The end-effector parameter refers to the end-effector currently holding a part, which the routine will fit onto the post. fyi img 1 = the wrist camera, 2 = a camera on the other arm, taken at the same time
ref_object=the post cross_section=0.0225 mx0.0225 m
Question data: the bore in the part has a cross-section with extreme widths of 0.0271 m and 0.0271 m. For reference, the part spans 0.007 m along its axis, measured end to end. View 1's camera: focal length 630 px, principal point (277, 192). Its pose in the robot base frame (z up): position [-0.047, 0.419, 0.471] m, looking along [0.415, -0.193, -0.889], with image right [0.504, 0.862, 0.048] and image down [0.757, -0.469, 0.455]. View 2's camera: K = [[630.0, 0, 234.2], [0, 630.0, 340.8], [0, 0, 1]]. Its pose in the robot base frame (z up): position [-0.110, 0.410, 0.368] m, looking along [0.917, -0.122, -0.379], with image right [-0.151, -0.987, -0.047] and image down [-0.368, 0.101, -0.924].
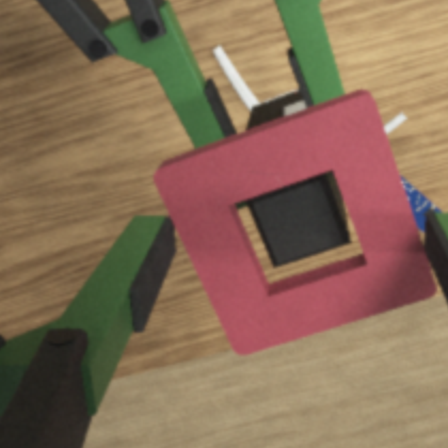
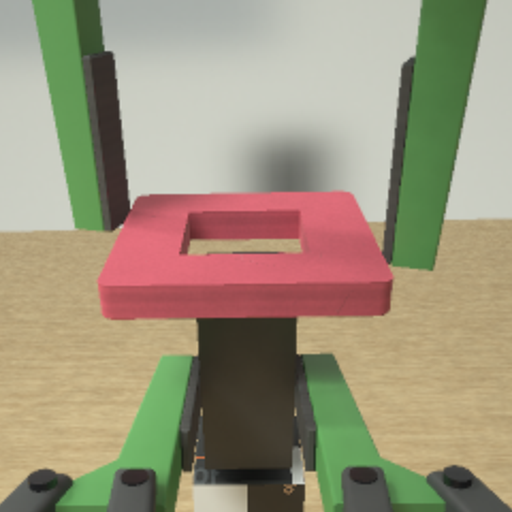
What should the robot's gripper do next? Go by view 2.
It's lined up and straight, so slide it straight on.
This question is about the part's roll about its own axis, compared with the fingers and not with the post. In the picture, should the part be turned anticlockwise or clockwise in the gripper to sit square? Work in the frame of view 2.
clockwise
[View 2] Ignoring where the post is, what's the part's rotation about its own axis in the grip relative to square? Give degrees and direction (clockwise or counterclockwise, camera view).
20° counterclockwise
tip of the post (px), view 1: (298, 223)
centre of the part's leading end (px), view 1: (298, 224)
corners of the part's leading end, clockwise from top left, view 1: (155, 163), (368, 85), (433, 281), (239, 342)
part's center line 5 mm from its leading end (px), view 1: (298, 231)
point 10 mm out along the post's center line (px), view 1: (298, 238)
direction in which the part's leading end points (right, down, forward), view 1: [0.03, -0.35, 0.94]
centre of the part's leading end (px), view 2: (244, 260)
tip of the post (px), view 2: (246, 267)
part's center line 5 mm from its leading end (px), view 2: (244, 240)
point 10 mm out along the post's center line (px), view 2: (245, 226)
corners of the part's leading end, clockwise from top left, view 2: (140, 221), (349, 218), (392, 316), (99, 320)
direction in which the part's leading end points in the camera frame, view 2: [0.02, 0.86, 0.50]
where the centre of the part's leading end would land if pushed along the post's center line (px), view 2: (244, 267)
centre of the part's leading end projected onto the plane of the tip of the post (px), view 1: (298, 221)
